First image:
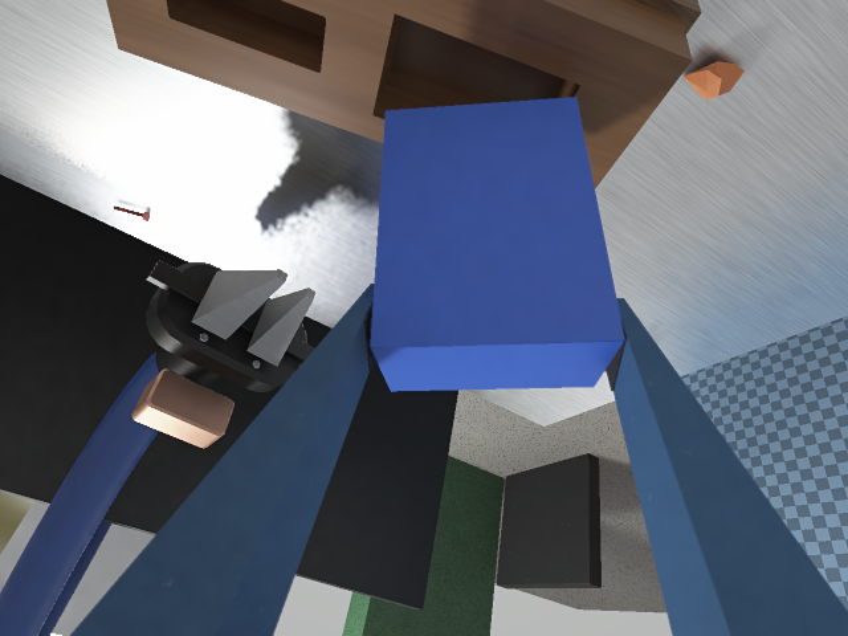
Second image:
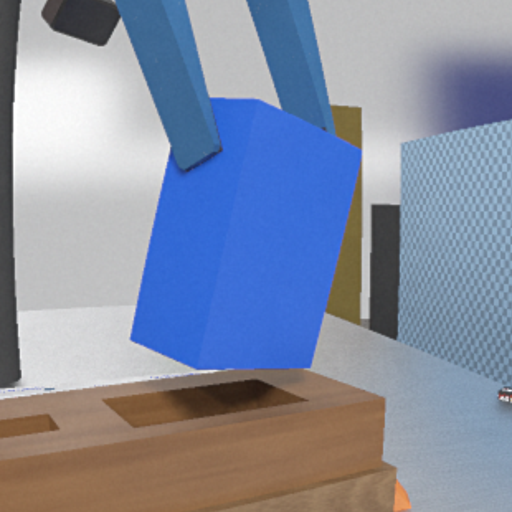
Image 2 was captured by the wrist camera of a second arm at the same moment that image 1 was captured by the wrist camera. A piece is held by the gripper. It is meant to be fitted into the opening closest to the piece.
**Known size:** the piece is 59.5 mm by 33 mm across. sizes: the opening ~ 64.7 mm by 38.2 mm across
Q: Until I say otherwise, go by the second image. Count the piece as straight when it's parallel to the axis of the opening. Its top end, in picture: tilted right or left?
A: right

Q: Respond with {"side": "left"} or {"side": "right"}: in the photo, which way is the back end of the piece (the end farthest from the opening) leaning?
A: {"side": "right"}

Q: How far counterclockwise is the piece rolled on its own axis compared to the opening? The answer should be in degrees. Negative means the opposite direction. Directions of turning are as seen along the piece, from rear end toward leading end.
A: +20.1

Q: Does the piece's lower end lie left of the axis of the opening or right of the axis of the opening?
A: Right

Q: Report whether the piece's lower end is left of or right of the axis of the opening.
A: Right
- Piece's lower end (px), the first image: [478, 143]
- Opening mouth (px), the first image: [469, 101]
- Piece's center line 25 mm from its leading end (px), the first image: [482, 200]
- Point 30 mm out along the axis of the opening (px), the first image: [457, 152]
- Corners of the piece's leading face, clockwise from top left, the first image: [385, 110], [576, 96], [560, 172], [399, 181]
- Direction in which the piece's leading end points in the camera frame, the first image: [0.01, -0.88, 0.47]
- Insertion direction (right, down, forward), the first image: [0.19, -0.79, 0.58]
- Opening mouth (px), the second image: [203, 400]
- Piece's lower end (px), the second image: [224, 355]
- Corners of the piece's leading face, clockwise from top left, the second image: [129, 340], [245, 343], [310, 368], [196, 370]
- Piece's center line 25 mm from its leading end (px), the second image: [240, 285]
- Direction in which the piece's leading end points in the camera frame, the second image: [-0.22, 0.95, 0.21]
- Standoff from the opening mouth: 16.2 mm
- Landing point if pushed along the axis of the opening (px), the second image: [225, 400]
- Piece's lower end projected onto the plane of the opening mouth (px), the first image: [484, 116]

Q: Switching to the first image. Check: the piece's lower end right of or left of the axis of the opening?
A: Right

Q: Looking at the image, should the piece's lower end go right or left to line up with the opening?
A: Left
